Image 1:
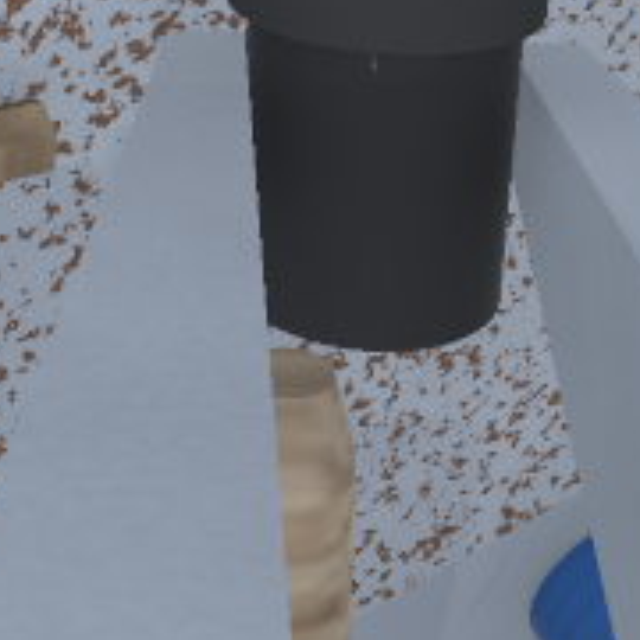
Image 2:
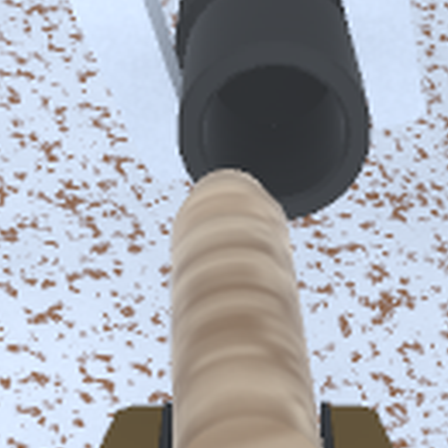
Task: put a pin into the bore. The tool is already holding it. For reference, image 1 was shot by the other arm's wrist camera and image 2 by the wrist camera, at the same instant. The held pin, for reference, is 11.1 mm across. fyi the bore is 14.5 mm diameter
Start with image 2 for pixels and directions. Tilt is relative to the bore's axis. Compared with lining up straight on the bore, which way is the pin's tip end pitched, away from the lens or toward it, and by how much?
Toward the lens, 2°
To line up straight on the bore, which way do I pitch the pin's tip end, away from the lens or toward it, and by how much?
Away from the lens, 2°
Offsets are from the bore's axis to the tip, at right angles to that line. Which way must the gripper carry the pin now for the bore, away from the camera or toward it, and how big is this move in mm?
Toward the camera, 4 mm.
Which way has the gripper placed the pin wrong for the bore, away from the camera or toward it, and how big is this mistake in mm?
Away from the camera, 4 mm.
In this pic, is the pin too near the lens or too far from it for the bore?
Too far
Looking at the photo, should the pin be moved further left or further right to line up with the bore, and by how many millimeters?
Further right, 5 mm
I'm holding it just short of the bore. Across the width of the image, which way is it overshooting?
To the left.
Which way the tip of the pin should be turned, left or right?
It should be turned to the right.
